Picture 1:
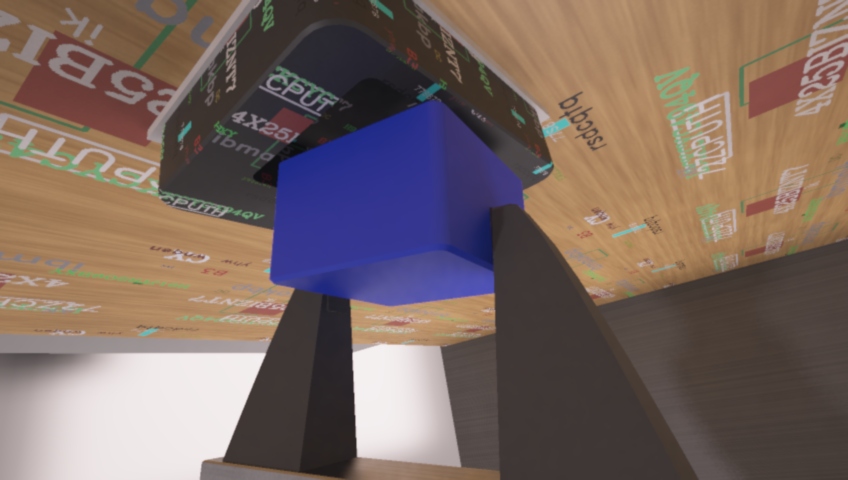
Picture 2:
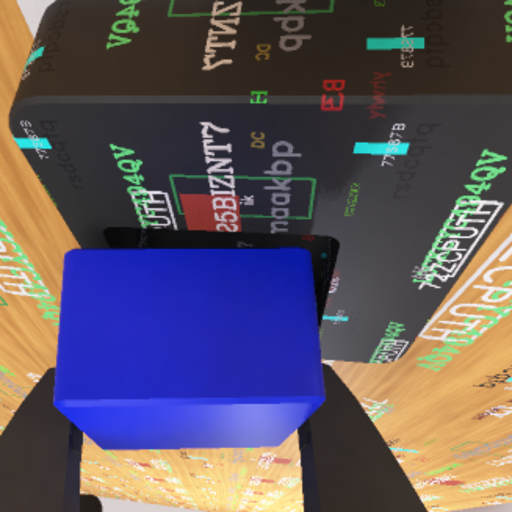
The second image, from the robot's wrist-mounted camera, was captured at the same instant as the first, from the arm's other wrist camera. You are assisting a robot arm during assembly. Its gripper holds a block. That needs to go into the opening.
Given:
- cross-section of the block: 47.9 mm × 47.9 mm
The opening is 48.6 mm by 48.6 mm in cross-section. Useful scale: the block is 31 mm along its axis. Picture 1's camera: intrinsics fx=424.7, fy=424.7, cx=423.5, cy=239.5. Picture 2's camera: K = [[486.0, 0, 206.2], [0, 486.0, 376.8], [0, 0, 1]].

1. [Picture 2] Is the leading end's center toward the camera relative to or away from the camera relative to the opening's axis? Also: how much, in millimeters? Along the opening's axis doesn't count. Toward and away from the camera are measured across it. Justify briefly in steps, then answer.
Picture 2: leading end at x=189, y=301, opening at x=225, y=292
Picture 1: leading end at x=407, y=171, opening at x=376, y=165
Let g be the gap along the axis, d the offset away from picture 2's camera, and s the offset to the right in picture 2
s ≈ -8.3 mm
In picture 2 it looks 3.4 mm out along the axis: 0.88 g + 0.48 d + 0.02 s = 3.4
In picture 1 it looks 2.7 mm out along the axis: 0.84 g - 0.45 d + 0.29 s = 2.7
Solving: g = 5.1 mm, d = -1.9 mm
Answer: Toward, 1.9 mm
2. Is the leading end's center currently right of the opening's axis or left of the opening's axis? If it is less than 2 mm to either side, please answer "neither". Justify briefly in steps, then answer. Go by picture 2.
Leading end at x=189, y=301, opening at x=225, y=292
Gap along the axis ≈ 5.0 mm
Pushed straight in, it lands at x=192, y=283
Its miss has a component of 34.2 px left
Scale that way ≈ 4.14 px/mm
Offset = 34.2 / 4.14 = 8.3 mm
Answer: Left
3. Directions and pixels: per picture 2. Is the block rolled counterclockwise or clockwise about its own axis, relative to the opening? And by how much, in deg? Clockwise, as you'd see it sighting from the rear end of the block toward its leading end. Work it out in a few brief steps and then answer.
Across its leading end, its midline runs from x=91, y=302 to x=285, y=300
Matched to the opening, that would run from x=95, y=308 to x=287, y=294
So it's rolled about 8° clockwise
Answer: Clockwise, 8°
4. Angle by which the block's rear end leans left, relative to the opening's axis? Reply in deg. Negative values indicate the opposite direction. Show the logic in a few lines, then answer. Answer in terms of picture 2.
Leading end at x=189, y=301
30 mm back along its center line: x=191, y=426
If it were straight, that would be at x=169, y=424
The difference has a component of 21.7 px right
At about 4.6 px/mm, that's 21.7 / 4.6 = 4.7 mm
Its rear end leans asin(4.7 / 30) = 9° that way, so its leading end points left
Answer: -9
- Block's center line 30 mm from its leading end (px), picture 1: x=408, y=281
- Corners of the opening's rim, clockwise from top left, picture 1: x=248, y=179, x=368, y=73, x=495, y=152, x=380, y=218
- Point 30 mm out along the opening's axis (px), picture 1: x=390, y=267
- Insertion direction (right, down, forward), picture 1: [-0.16, -0.91, 0.37]
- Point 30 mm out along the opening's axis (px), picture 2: x=209, y=410
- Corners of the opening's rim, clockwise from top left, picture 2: x=98, y=226, x=342, y=236, x=317, y=339, x=151, y=327
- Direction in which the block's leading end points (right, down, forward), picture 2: [-0.02, -0.95, 0.30]
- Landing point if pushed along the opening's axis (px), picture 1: x=404, y=156
